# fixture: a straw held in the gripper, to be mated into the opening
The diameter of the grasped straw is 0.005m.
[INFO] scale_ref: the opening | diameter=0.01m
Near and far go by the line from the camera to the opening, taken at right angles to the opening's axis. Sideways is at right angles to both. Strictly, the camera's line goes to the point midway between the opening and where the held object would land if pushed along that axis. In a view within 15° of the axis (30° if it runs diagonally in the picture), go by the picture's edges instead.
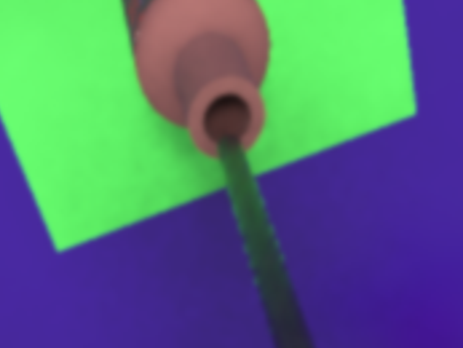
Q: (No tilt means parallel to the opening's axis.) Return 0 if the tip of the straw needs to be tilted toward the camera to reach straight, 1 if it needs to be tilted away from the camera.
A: 0

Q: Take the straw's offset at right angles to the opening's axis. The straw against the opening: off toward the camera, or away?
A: away

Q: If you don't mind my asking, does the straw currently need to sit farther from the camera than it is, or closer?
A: closer

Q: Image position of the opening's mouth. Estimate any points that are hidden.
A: (227, 119)

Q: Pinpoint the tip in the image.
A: (229, 147)

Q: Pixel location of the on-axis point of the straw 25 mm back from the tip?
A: (243, 189)

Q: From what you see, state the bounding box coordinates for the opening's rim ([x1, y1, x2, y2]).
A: [202, 92, 251, 145]

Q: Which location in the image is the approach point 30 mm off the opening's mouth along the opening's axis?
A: (248, 176)

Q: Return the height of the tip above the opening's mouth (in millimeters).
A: 11.4

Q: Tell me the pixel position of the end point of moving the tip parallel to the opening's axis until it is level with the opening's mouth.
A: (221, 126)

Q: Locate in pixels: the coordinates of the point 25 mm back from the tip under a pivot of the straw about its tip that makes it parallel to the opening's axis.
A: (248, 198)

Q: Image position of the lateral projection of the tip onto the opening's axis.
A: (234, 139)
